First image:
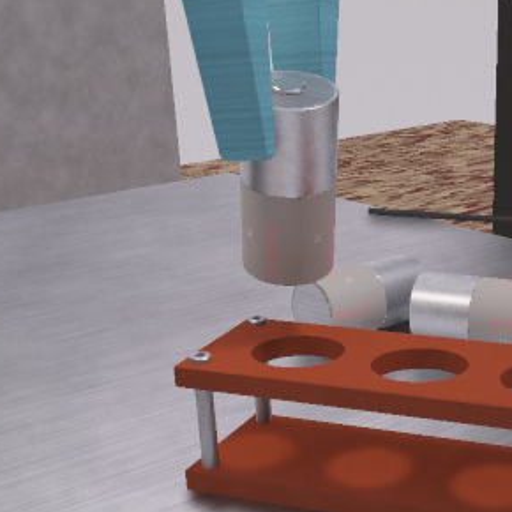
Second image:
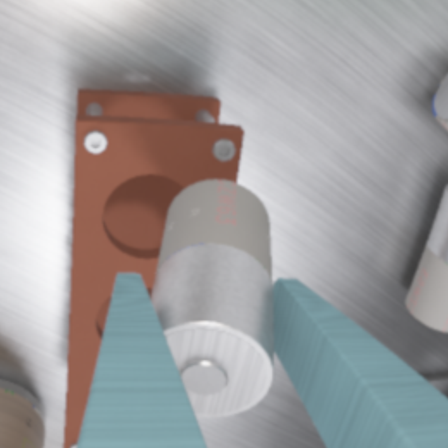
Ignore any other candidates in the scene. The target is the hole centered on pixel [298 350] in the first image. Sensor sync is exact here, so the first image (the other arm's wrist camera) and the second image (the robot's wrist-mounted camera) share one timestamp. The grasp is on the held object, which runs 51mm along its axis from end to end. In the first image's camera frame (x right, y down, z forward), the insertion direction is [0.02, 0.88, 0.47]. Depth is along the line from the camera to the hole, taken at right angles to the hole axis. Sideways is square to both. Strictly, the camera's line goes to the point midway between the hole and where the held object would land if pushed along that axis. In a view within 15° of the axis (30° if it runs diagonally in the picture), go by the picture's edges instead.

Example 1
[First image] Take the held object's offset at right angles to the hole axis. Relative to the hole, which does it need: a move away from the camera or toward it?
toward

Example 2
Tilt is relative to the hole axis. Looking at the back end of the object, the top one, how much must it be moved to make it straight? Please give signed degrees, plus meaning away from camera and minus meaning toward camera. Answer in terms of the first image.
+14°

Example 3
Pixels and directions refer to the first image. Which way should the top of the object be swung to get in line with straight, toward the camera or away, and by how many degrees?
Away from the camera, 14°
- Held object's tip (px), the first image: (288, 263)
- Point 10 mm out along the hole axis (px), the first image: (296, 316)
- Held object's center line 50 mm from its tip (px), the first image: (288, 88)
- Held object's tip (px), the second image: (218, 224)
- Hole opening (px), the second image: (149, 218)
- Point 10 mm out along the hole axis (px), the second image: (152, 234)
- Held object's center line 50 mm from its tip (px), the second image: (204, 375)
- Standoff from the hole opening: 20.2 mm
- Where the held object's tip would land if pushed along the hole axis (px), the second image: (205, 192)
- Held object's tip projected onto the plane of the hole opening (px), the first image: (292, 331)
